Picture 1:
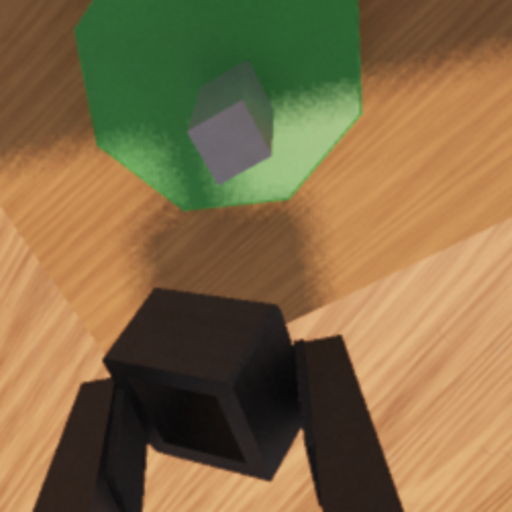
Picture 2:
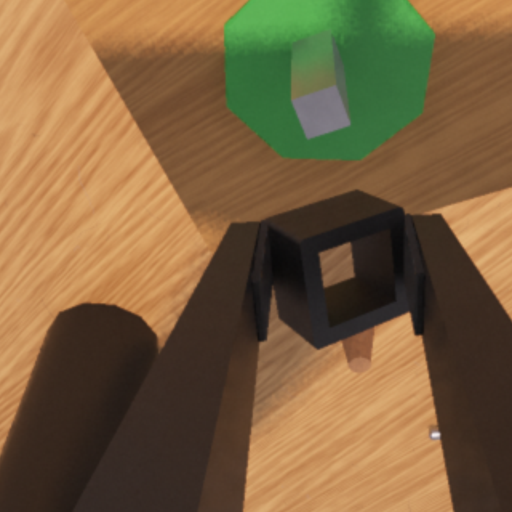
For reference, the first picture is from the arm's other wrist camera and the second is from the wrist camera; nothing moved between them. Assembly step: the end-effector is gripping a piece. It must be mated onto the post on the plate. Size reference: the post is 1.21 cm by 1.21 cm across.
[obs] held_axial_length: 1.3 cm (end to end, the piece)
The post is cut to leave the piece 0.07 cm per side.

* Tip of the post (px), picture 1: (229, 143)
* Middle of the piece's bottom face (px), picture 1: (235, 347)
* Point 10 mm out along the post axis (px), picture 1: (227, 159)
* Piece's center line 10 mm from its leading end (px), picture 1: (199, 402)
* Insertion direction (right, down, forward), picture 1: [0.08, -0.54, 0.84]
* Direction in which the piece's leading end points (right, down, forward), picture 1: [0.47, -0.75, 0.46]
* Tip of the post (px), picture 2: (321, 112)
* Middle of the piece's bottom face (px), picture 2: (318, 254)
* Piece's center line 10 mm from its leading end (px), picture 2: (349, 272)
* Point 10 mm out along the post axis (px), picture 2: (322, 132)
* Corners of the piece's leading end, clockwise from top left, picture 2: (261, 218), (359, 187), (369, 286), (278, 321)
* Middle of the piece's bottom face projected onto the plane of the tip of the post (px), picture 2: (312, 83)
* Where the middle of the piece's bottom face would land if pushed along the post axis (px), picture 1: (248, 183)
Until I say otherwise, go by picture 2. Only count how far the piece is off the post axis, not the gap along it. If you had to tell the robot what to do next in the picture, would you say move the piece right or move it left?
I'd say move it right.
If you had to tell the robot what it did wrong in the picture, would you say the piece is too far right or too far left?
I'd say it's too far left.
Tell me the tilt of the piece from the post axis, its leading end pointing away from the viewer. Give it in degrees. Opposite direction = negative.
18
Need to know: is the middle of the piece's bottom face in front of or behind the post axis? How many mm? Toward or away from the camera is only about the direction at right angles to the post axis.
In front, 8.4 mm
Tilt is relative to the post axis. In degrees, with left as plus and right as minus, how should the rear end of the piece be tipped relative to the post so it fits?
+29°
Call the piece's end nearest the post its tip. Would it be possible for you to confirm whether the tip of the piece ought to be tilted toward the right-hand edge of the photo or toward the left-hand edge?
It ought to be tilted toward the right-hand edge.
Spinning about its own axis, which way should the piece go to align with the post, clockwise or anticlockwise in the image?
It should go anticlockwise.
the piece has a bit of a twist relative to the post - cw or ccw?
cw
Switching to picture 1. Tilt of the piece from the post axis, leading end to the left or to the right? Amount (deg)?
Right, 22 degrees
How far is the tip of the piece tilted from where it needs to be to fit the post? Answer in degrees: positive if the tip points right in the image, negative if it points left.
+22°
